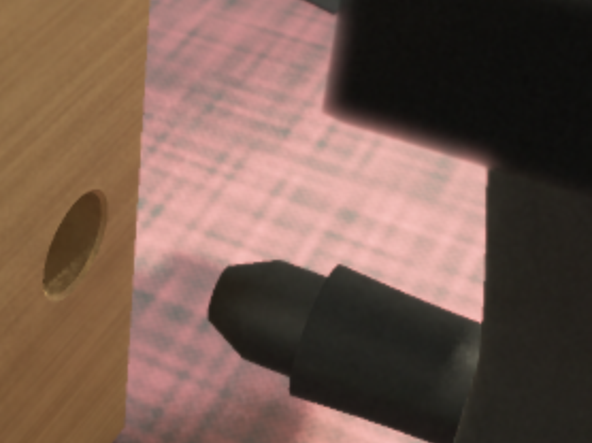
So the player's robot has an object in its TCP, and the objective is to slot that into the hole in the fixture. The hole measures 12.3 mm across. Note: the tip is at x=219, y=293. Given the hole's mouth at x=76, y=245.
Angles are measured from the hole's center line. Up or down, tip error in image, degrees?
Down 3°
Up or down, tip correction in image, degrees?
Up 3°
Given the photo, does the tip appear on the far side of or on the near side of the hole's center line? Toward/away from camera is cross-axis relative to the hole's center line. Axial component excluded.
near side
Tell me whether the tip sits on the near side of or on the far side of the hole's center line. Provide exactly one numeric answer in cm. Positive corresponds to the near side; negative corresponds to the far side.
0.20
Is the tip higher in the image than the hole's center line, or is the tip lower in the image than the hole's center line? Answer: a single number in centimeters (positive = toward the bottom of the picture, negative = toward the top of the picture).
-0.15
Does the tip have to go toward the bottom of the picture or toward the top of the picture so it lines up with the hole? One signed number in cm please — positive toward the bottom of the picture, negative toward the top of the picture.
0.15
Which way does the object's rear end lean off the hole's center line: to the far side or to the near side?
far side
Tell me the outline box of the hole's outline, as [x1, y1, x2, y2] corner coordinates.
[46, 193, 105, 297]
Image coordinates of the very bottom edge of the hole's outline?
x=53, y=296
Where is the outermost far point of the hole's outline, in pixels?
x=95, y=253
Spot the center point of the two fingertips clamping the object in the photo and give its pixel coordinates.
x=536, y=442
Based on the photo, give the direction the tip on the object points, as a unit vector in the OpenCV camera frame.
[-0.85, -0.31, 0.42]
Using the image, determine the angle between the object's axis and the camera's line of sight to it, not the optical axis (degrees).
76°
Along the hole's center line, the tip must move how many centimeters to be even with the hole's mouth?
1.76 cm
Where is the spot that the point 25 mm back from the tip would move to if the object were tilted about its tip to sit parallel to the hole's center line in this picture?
x=456, y=397
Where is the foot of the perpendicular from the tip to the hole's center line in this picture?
x=218, y=309
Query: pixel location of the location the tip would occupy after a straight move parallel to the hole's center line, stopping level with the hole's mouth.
x=75, y=230
